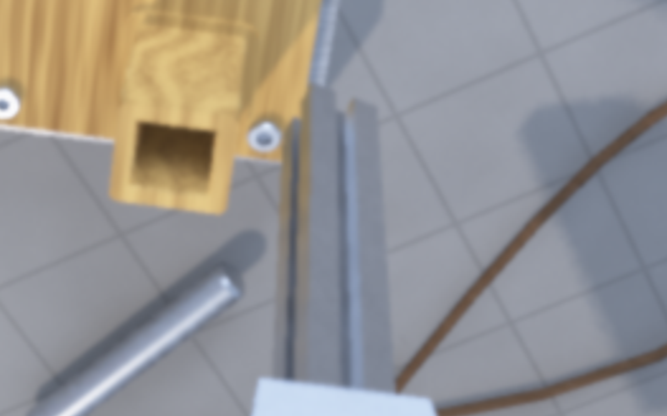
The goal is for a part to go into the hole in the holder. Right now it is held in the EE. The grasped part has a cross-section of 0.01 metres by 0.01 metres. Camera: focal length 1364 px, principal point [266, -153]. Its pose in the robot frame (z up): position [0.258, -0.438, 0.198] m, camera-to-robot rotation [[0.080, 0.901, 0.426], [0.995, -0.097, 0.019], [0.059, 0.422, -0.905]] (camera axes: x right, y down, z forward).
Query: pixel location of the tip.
[329, 121]
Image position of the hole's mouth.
[173, 159]
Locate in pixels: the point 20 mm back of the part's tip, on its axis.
[330, 216]
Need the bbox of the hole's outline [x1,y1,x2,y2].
[130, 122, 216, 196]
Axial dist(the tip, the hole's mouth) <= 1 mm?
yes
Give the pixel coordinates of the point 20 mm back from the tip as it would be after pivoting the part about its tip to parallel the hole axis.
[330, 215]
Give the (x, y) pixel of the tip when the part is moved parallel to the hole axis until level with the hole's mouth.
[329, 120]
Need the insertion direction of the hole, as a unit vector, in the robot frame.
[0.02, 0.10, -1.00]
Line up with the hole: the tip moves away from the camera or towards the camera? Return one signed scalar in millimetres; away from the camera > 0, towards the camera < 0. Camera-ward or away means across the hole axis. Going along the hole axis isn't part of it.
+9
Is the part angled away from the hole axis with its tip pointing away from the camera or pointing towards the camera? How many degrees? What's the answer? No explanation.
0°
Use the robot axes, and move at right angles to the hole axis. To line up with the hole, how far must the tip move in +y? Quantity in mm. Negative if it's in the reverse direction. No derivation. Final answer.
-23
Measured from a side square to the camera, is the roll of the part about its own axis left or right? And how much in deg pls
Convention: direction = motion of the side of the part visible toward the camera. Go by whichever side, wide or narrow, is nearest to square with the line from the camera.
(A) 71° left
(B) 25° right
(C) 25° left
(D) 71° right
B
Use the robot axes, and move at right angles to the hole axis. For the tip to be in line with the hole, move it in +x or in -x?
+x
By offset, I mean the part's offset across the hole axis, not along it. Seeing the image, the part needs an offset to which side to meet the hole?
The left
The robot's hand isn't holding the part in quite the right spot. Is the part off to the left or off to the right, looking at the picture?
It's off to the right.
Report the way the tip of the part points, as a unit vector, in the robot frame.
[0.02, 0.09, -1.00]
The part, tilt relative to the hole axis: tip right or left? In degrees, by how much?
0°
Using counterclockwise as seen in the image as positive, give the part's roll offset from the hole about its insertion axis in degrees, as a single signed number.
-16
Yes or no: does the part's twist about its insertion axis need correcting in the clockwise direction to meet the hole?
No
